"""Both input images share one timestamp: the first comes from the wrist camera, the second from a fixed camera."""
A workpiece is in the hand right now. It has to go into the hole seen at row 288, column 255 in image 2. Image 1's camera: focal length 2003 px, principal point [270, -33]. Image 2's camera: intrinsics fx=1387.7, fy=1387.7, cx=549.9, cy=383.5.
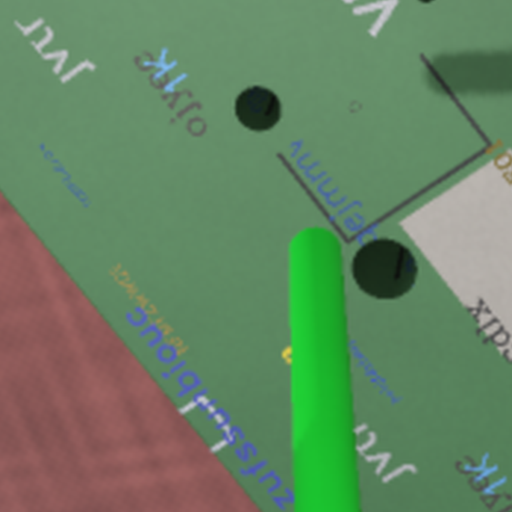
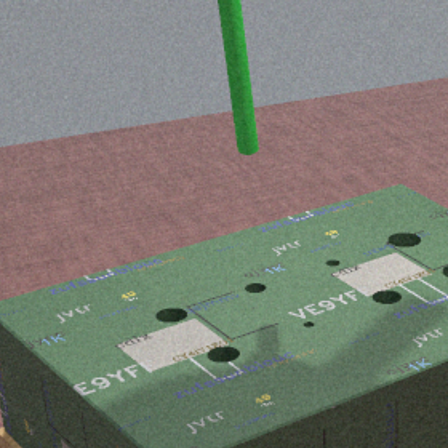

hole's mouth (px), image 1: [258, 108]
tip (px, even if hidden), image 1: [315, 249]
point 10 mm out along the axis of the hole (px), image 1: [244, 140]
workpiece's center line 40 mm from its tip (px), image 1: [327, 499]
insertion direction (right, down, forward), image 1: [0.14, -0.27, 0.95]
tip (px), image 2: [248, 150]
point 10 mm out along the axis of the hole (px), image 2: [253, 251]
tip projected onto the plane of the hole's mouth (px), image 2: [258, 309]
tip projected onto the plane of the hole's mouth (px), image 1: [358, 98]
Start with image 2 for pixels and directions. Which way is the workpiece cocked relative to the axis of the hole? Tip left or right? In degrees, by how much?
right, 3 degrees
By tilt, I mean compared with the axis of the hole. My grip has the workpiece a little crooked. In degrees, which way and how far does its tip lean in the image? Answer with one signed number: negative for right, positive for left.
-3°
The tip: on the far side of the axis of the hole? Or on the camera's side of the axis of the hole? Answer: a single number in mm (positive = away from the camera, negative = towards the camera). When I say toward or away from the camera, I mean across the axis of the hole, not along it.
-11
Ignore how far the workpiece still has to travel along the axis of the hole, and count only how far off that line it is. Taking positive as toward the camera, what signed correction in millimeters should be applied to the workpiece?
-11 mm
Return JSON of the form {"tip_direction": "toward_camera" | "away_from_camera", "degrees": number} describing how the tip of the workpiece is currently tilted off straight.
{"tip_direction": "away_from_camera", "degrees": 8}
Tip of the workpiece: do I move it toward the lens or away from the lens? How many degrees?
Toward the lens, 8°
